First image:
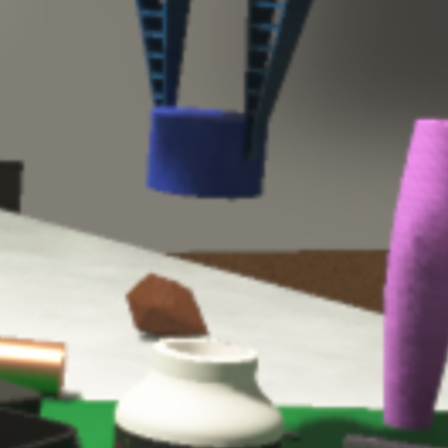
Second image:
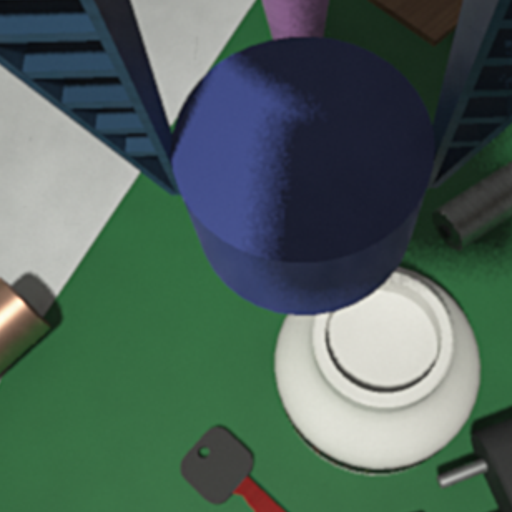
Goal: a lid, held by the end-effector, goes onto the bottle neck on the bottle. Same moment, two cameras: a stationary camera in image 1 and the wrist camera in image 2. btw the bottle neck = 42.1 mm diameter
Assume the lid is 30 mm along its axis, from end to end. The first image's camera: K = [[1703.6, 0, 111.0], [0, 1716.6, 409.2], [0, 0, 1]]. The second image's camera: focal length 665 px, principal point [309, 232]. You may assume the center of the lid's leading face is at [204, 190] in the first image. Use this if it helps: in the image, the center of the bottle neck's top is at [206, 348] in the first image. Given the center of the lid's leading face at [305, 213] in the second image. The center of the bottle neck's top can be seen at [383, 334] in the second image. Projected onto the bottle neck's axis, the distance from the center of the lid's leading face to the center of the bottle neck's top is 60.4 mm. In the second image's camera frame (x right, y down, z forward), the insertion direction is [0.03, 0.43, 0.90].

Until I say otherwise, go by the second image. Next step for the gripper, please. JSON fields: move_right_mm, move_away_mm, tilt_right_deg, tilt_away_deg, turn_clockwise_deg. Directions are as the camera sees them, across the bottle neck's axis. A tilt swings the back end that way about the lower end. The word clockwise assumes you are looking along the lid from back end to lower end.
{"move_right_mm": 21.9, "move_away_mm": -7.4, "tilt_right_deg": -1, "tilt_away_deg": 2, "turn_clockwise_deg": 0}
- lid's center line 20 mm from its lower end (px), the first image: [208, 140]
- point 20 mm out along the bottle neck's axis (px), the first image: [211, 299]
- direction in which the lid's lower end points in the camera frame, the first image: [-0.07, 0.96, 0.26]
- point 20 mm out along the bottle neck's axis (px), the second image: [388, 312]
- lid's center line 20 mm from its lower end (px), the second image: [303, 168]
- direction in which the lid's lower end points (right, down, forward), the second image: [0.01, 0.41, 0.91]
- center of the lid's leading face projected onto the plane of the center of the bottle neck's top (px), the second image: [311, 305]
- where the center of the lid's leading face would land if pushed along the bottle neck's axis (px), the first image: [190, 337]
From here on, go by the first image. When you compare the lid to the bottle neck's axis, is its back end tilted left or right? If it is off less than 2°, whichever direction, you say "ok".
ok
